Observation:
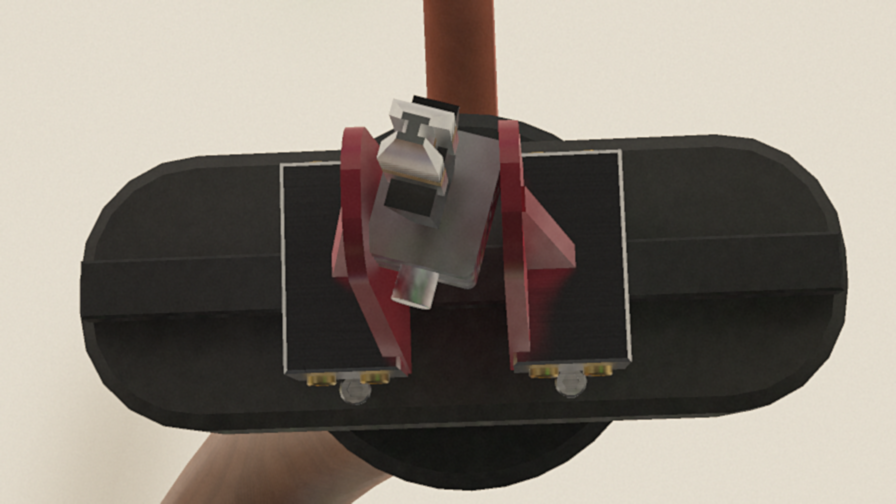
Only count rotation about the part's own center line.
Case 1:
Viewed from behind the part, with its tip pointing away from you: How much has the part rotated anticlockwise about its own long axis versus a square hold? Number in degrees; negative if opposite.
16.6
